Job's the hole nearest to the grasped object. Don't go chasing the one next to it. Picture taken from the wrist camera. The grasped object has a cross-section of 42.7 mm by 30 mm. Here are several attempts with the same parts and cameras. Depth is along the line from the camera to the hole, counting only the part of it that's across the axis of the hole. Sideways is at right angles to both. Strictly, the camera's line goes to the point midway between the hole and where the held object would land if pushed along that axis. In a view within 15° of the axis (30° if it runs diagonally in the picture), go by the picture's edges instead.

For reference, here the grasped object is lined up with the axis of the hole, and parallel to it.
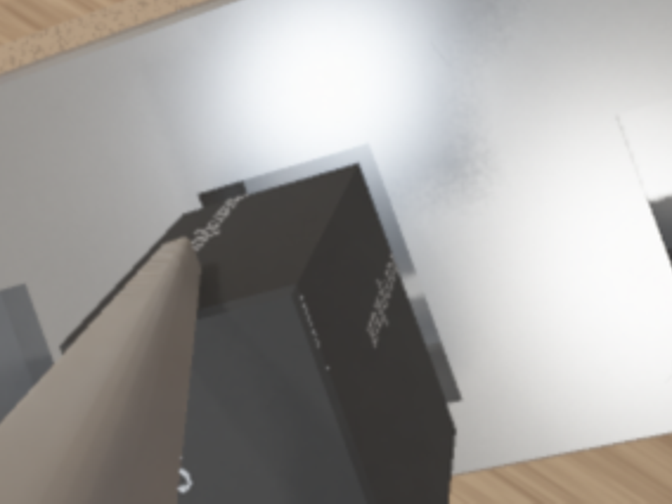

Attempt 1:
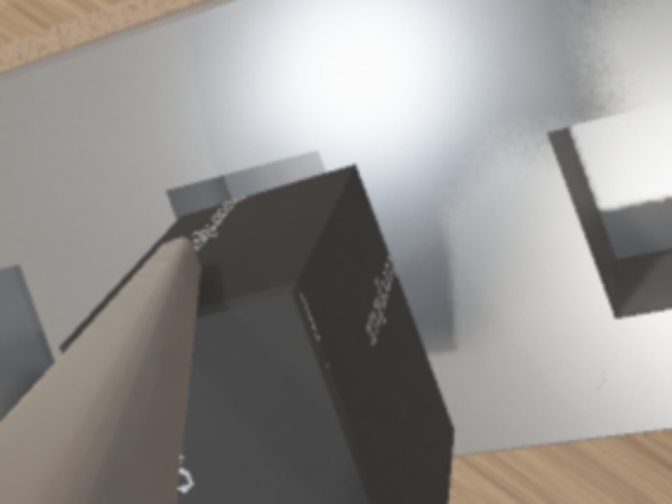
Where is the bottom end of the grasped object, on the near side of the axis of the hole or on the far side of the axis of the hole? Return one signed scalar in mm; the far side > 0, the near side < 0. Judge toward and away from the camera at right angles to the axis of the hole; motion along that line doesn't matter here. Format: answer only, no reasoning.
-8.9
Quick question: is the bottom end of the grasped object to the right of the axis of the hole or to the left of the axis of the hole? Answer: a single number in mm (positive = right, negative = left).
7.0
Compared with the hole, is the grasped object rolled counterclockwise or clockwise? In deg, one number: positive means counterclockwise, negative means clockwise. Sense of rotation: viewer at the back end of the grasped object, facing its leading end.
0
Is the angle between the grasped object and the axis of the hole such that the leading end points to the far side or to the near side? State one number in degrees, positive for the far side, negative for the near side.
6
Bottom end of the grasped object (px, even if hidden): (315, 318)
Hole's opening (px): (282, 288)

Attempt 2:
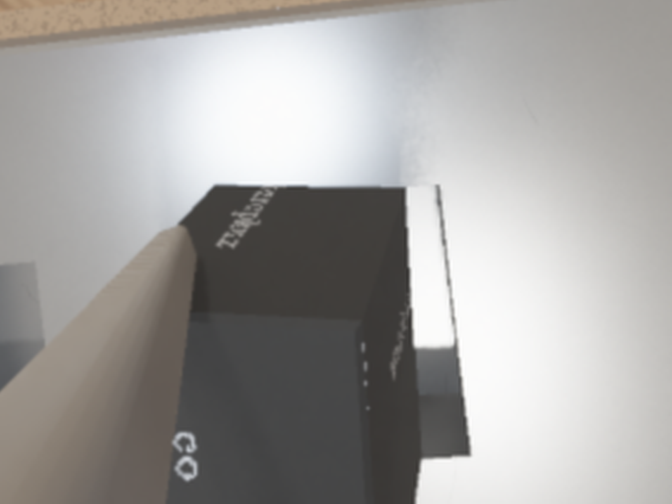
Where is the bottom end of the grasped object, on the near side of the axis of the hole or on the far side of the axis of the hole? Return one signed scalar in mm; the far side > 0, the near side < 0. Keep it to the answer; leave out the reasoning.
-3.1
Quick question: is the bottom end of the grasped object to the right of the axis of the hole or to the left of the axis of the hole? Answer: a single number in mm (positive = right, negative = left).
-6.7
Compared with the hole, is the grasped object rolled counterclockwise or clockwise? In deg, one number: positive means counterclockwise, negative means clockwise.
-4
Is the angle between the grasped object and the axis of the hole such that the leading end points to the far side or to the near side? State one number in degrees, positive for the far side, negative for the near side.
-5
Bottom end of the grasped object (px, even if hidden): (317, 318)
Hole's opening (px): (359, 328)

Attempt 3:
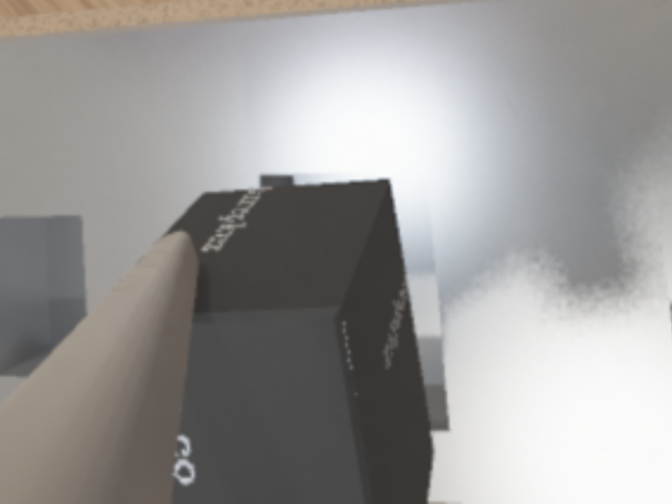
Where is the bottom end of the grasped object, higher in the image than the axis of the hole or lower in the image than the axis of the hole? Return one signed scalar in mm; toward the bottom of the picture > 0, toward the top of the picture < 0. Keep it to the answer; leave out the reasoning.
-2.6
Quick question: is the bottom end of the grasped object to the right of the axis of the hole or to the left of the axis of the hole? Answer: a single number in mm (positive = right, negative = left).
-0.3
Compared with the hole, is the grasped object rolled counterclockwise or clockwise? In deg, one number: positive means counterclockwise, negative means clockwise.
2
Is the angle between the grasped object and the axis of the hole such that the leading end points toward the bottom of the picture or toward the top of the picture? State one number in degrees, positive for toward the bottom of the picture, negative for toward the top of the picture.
-10
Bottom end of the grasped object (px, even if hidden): (317, 317)
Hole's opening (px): (350, 297)

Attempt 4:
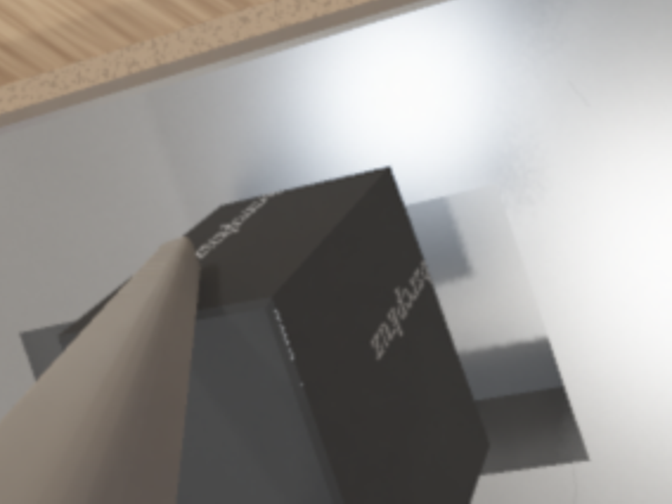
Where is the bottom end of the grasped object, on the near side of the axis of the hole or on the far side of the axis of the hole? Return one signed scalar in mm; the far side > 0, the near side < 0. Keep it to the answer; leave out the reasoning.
-0.1
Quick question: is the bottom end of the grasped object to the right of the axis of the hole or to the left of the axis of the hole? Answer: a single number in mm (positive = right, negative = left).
-14.3
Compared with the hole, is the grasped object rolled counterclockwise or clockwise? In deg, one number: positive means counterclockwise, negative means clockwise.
1
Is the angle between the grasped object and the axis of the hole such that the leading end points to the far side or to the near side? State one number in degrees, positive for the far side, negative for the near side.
-3
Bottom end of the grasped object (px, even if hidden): (350, 316)
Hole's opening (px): (444, 340)

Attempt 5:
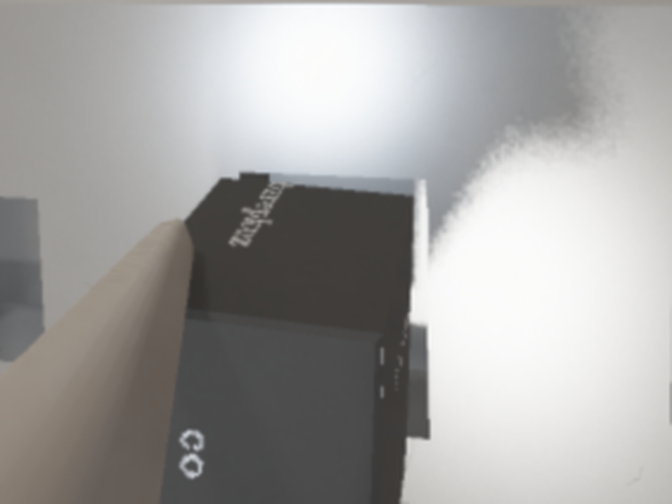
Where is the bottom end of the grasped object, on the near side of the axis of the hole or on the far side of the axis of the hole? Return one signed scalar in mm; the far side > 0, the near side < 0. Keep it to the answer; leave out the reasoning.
-1.4
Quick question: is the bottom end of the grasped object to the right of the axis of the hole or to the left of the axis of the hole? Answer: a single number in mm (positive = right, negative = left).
-2.2
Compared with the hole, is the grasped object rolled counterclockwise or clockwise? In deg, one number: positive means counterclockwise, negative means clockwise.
-3
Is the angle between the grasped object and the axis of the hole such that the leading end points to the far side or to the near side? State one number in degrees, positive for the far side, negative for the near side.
0
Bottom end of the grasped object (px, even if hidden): (313, 318)
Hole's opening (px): (333, 304)

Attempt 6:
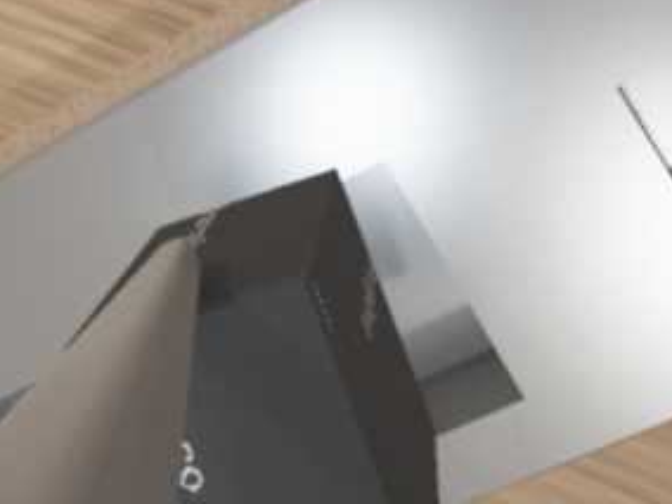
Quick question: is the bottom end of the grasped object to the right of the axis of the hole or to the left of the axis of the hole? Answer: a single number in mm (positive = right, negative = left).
-10.7
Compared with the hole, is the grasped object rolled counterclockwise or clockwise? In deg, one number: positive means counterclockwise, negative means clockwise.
-10
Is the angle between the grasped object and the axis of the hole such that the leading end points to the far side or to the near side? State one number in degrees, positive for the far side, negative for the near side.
5
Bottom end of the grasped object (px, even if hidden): (295, 324)
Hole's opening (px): (371, 317)

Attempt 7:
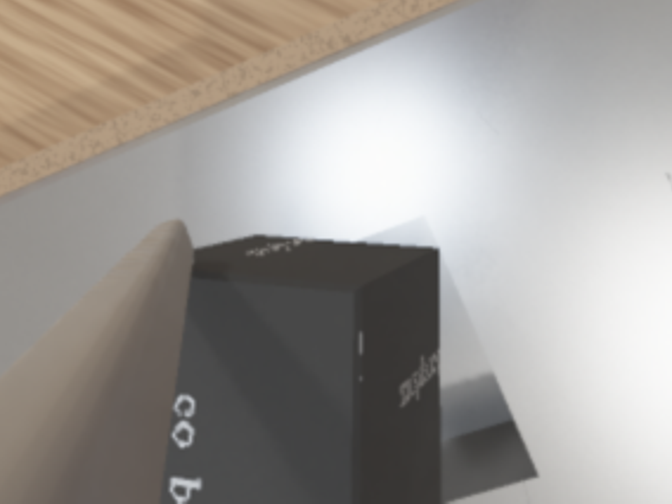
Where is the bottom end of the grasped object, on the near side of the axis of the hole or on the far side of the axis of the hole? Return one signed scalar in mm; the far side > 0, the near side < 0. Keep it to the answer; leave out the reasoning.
-0.2
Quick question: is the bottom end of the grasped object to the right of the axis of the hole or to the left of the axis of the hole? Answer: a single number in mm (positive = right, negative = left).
-6.2
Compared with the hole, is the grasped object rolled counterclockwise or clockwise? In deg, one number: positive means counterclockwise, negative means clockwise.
-22
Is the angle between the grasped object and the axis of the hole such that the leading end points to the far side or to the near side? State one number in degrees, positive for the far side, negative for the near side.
9
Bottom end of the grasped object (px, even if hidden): (344, 385)
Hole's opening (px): (393, 372)
